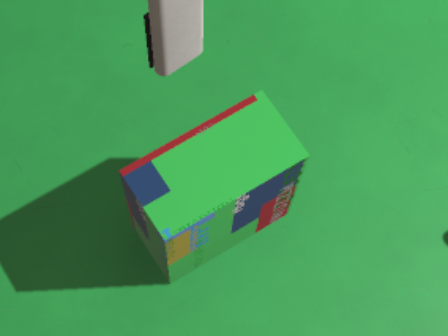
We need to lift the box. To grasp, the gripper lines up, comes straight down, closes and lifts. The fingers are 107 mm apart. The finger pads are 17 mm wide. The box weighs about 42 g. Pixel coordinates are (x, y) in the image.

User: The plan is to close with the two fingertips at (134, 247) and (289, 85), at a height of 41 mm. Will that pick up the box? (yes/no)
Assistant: yes
